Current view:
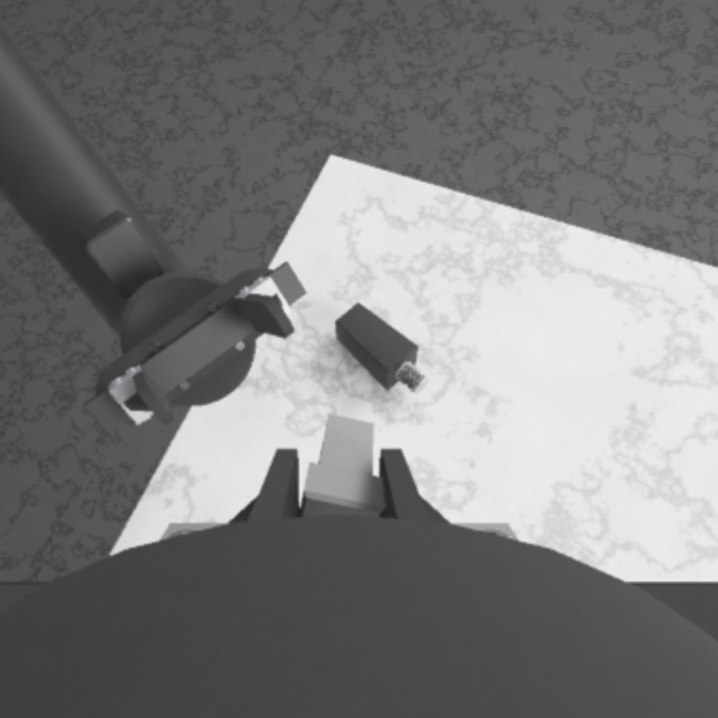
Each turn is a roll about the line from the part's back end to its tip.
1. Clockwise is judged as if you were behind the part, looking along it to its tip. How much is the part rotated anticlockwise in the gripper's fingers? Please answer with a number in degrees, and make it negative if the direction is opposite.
-11.7

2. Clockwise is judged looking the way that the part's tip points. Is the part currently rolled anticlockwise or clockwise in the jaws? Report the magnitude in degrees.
Clockwise, 11.7°

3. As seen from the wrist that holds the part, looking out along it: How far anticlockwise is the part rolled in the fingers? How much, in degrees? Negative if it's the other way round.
-11.7

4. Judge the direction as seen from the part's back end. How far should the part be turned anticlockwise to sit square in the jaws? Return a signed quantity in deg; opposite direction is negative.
11.7
